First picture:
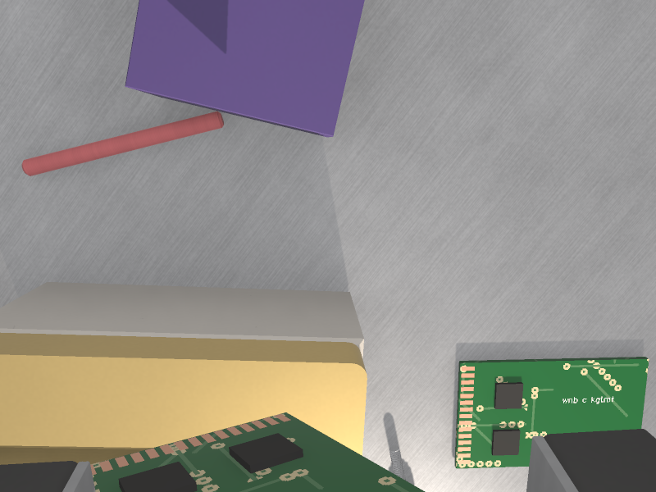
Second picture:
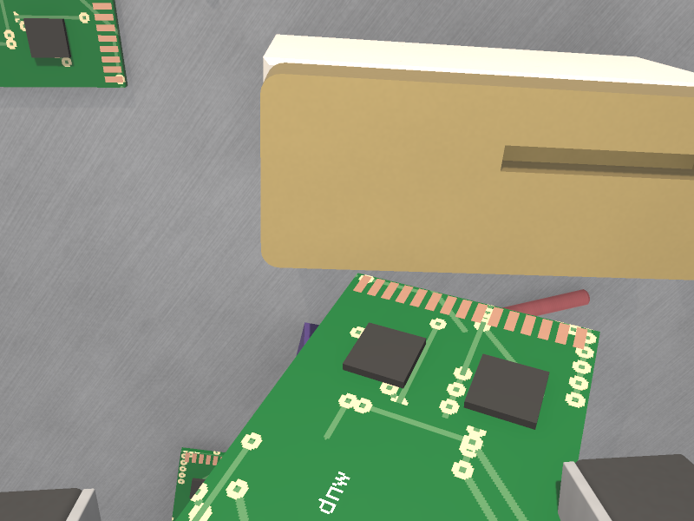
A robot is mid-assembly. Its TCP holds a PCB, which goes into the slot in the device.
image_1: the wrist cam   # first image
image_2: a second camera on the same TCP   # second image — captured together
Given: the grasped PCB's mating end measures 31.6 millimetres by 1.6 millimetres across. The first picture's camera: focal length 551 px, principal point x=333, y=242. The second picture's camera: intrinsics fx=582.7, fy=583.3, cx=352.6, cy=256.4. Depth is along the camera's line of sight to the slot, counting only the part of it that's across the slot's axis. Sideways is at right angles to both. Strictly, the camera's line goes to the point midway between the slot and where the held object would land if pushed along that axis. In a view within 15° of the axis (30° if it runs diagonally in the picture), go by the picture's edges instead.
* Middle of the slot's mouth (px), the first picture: x=74, y=456
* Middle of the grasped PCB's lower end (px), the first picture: x=189, y=443
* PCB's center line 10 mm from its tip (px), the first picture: x=211, y=465
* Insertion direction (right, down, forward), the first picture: [-0.05, -0.18, 0.98]
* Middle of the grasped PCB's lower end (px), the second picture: x=469, y=303
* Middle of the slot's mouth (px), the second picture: x=612, y=163
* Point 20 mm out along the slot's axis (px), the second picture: x=688, y=213
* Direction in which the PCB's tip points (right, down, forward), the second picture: [0.42, -0.54, 0.73]
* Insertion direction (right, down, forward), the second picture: [-0.06, -0.44, 0.90]
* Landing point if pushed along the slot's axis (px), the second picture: x=441, y=243
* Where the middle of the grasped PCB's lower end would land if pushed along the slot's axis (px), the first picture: x=210, y=387
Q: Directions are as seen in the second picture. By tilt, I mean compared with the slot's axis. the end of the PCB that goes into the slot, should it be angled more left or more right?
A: left
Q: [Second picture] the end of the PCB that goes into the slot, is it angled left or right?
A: right
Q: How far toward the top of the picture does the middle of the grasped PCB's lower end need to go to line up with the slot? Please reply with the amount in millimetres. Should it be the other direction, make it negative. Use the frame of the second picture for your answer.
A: 12.5
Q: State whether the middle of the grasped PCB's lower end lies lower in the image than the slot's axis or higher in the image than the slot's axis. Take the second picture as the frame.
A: Lower
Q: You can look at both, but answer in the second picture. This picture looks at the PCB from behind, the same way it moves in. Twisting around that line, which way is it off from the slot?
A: Counterclockwise.
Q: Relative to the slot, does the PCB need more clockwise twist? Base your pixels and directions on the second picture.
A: Yes.
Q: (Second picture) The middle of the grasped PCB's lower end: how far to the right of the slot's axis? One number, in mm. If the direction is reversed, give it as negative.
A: -25.2
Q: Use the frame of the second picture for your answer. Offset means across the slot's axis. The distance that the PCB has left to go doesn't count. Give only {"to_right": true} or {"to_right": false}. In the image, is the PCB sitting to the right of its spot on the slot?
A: {"to_right": false}
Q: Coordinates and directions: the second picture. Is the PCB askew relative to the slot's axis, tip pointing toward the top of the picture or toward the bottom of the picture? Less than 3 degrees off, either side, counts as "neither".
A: Up
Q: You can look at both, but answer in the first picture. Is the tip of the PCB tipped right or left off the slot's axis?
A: Left
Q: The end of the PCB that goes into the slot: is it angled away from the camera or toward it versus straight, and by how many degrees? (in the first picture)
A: Away from the camera, 24°
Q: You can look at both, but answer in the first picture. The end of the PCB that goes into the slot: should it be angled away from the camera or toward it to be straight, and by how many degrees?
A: Toward the camera, 24°
